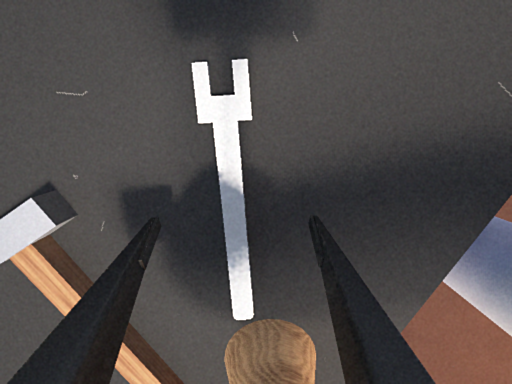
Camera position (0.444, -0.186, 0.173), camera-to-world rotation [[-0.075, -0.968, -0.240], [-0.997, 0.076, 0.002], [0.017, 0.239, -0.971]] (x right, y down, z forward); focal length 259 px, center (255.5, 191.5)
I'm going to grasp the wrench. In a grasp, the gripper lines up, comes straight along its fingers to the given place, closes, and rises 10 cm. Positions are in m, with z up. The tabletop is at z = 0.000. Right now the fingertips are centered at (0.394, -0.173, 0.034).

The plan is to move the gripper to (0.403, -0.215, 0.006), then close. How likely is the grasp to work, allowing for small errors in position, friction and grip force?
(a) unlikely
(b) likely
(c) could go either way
a
